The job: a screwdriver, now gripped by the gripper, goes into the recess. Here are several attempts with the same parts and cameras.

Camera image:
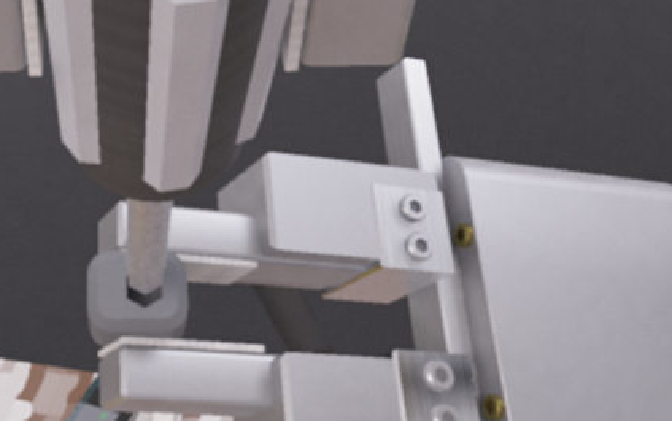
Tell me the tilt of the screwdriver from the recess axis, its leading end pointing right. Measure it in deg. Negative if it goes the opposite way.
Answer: 0
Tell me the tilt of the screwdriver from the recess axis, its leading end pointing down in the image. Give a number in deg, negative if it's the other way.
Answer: 0
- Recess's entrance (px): (144, 287)
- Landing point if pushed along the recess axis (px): (144, 287)

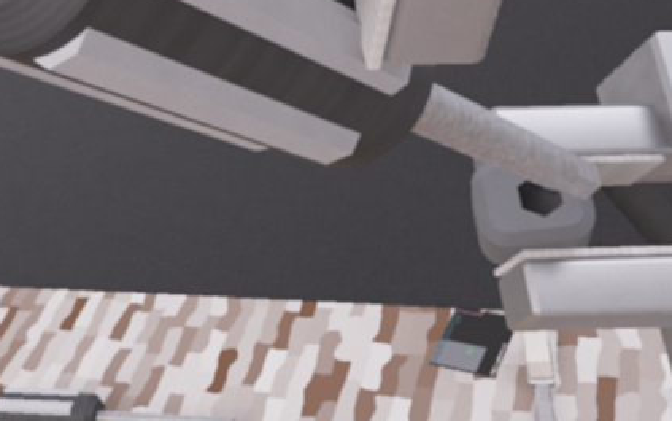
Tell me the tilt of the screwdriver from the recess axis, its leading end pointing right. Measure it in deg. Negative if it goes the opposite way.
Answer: +22
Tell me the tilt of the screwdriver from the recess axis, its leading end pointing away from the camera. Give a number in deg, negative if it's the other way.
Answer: +11
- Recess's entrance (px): (540, 195)
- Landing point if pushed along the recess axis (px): (578, 192)

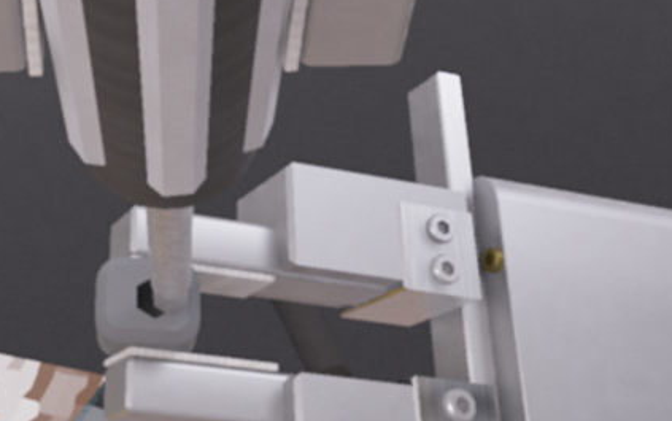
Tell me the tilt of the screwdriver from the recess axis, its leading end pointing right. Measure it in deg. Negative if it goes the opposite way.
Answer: +2
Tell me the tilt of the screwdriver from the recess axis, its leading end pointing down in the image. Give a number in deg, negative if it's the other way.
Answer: +2
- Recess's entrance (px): (155, 297)
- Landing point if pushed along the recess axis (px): (171, 298)

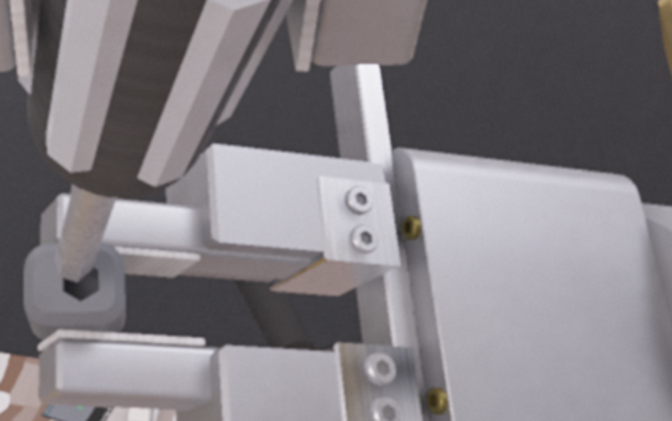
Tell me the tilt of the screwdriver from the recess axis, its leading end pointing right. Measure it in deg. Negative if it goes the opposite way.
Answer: -7
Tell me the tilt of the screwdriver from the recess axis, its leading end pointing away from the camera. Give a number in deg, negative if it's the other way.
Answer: +2
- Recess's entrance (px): (80, 280)
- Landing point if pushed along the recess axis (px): (74, 273)

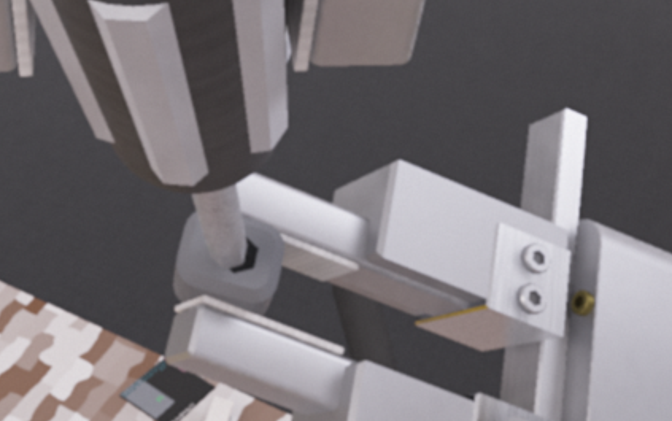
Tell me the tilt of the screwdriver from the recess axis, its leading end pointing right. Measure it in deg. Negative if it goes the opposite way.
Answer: +7
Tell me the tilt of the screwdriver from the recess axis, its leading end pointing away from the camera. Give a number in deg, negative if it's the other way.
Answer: +5
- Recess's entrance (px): (238, 253)
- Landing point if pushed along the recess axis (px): (227, 254)

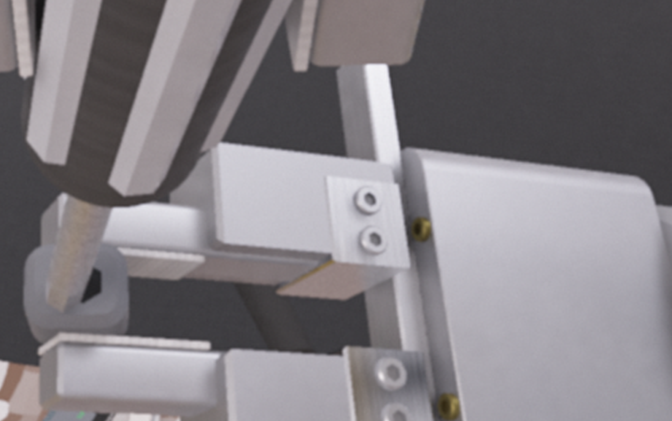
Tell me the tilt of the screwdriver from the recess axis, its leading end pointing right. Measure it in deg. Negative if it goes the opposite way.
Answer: -8
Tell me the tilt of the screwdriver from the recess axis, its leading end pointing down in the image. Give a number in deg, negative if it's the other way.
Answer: +2
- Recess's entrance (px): (82, 282)
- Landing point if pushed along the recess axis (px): (62, 295)

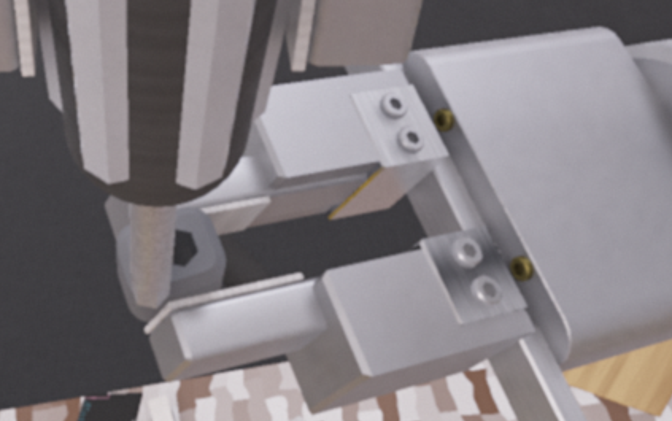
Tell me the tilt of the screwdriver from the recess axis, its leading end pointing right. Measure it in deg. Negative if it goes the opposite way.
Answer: 0
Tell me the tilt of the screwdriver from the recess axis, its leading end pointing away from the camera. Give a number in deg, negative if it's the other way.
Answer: 0
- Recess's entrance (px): (177, 247)
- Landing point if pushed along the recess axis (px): (150, 293)

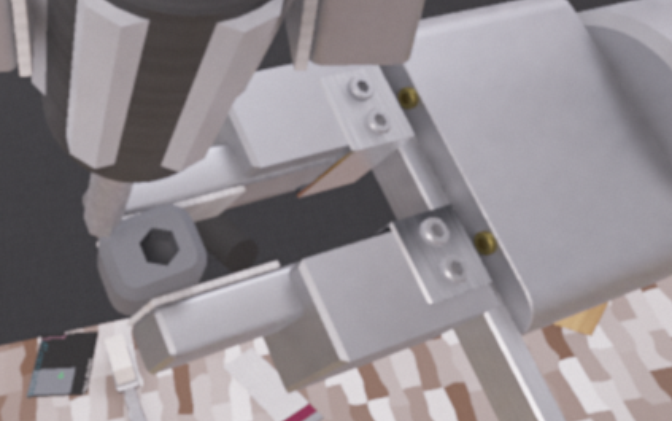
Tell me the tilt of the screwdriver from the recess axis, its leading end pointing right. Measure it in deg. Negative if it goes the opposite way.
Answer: -2
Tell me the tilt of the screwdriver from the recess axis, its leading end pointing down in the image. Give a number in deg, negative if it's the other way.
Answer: -3
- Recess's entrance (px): (159, 246)
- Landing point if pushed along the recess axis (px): (101, 227)
